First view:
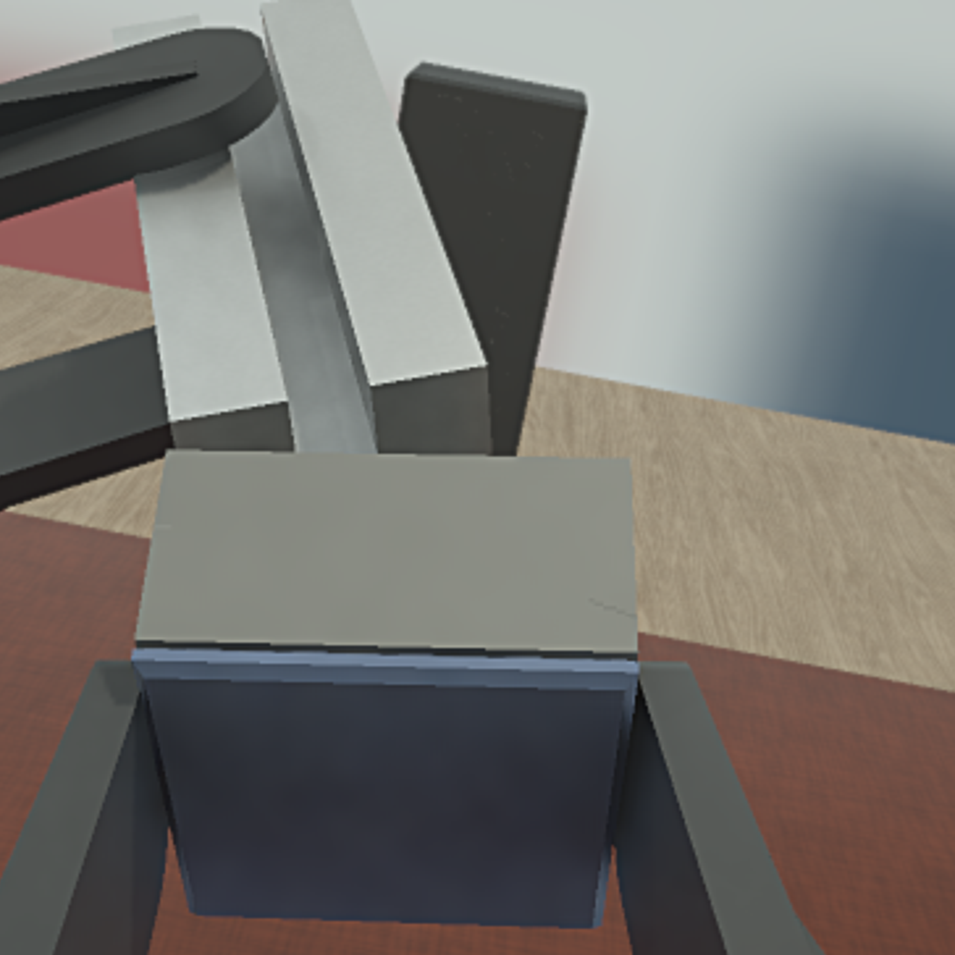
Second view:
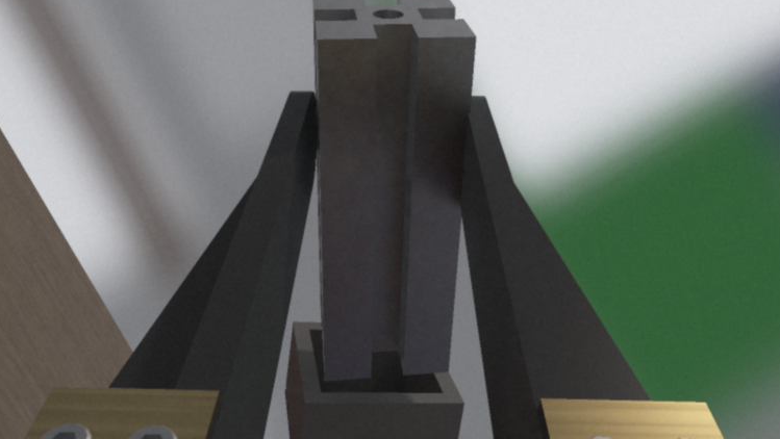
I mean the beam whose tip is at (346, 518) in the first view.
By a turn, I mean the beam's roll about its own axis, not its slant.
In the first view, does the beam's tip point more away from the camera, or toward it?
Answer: toward

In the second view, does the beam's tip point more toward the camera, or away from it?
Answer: away

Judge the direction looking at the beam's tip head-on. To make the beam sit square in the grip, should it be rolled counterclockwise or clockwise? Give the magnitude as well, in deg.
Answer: counterclockwise, 8°

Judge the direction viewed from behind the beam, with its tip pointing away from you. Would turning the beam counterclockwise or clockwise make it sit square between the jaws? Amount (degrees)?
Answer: clockwise, 8°
